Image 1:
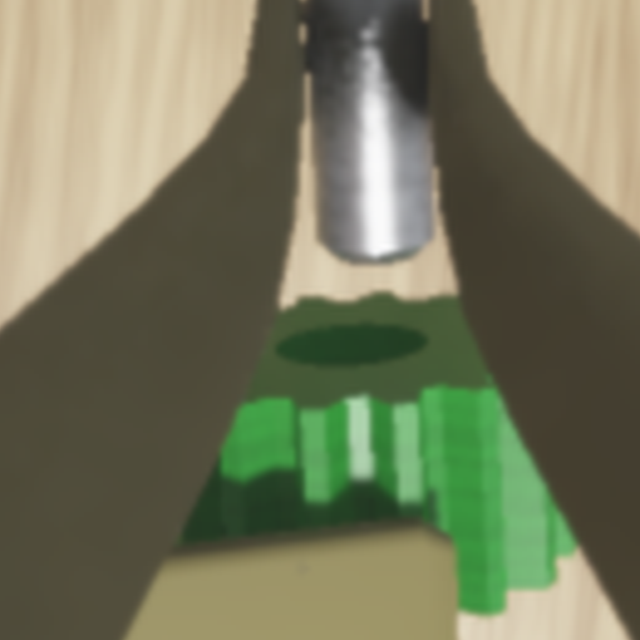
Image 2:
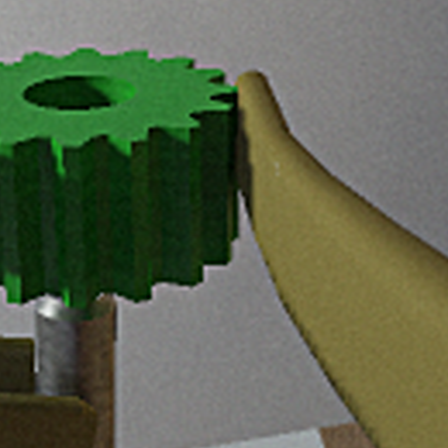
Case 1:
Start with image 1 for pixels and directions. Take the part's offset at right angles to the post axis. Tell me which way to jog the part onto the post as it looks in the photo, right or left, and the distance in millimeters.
Right, 2 millimeters
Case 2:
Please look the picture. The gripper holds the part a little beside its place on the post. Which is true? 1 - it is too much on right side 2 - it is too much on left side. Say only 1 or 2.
2
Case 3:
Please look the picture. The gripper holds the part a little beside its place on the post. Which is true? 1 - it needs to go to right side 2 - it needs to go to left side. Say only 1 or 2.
1
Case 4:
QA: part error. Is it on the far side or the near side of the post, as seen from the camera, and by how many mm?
Far side, 1 mm
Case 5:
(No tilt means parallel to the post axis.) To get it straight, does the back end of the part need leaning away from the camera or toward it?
Away from the camera
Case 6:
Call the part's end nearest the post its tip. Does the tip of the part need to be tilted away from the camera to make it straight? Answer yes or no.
no
